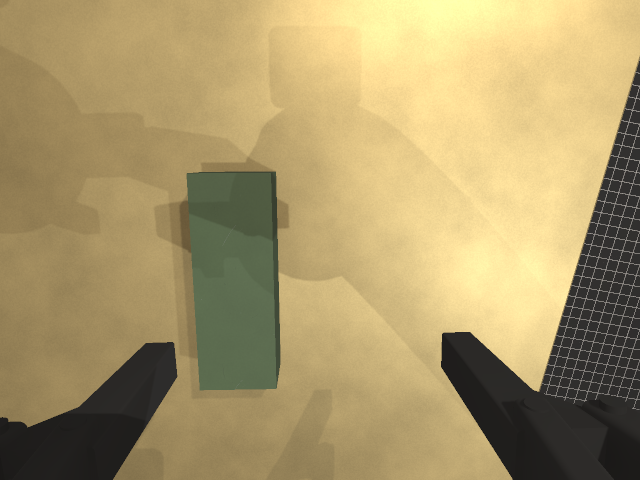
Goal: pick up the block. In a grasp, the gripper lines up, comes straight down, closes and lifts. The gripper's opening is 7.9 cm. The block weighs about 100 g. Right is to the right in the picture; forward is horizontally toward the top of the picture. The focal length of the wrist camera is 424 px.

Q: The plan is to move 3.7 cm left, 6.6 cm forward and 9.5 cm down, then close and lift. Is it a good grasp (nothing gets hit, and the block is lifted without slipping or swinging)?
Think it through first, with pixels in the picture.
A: Open fingertips: [152, 144] and [315, 139]
Their height above the table: 0.9 cm
Way in: clear.
Between the pads: nothing. They close 0.8 cm to the side of it.
Answer: No

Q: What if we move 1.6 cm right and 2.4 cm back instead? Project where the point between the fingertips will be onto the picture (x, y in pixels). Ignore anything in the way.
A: [362, 428]

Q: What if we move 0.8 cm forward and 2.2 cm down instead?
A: [309, 304]

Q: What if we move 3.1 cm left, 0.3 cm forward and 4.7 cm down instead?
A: [233, 295]
